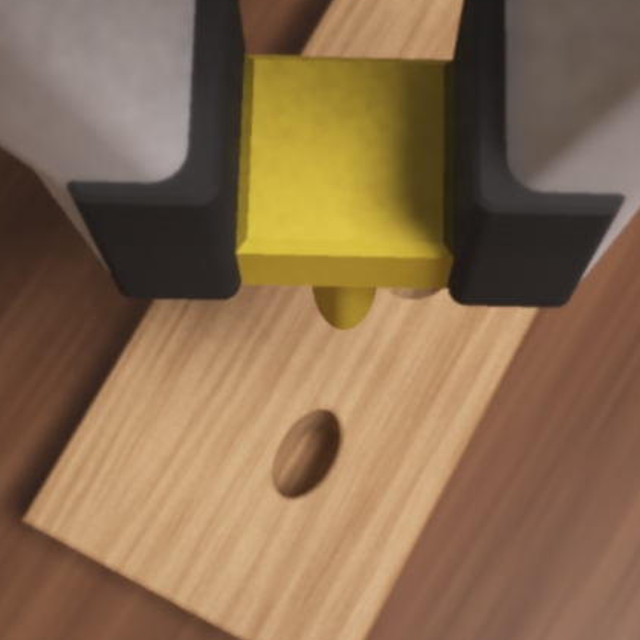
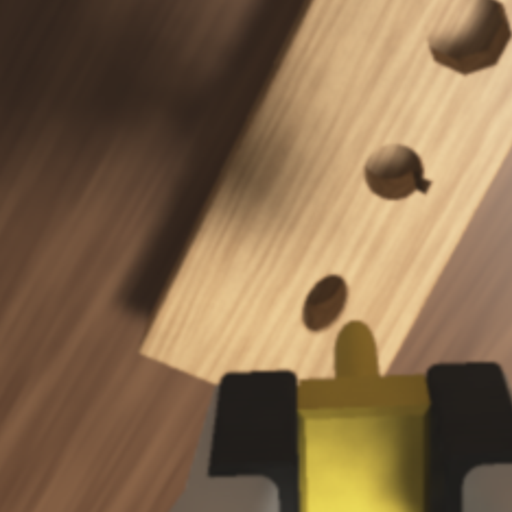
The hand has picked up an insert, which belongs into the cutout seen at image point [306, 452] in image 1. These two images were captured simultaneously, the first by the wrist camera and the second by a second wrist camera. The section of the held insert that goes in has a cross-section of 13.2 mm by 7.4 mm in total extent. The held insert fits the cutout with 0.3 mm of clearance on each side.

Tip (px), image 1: (344, 272)
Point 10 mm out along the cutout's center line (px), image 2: (324, 327)
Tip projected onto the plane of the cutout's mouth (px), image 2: (350, 252)
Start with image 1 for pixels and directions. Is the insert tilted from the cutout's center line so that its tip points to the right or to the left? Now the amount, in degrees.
Left, 1.1°
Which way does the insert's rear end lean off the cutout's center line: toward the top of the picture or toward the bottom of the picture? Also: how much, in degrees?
Down, 0.6°
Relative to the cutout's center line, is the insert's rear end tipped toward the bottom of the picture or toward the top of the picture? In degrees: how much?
Down, 0.6°
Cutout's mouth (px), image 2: (324, 304)
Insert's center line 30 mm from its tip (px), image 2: (364, 462)
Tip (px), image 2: (355, 355)
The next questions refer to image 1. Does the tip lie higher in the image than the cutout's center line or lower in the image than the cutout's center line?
Higher
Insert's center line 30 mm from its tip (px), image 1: (347, 156)
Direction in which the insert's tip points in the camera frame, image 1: [-0.01, 0.22, 0.98]
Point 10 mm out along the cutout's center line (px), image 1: (303, 436)
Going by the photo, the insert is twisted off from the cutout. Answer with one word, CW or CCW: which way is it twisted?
CCW
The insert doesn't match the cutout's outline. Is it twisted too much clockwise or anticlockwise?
anticlockwise
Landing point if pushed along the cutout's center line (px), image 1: (348, 374)
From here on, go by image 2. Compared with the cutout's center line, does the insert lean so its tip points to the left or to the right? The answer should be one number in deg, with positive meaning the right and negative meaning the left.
-1.1
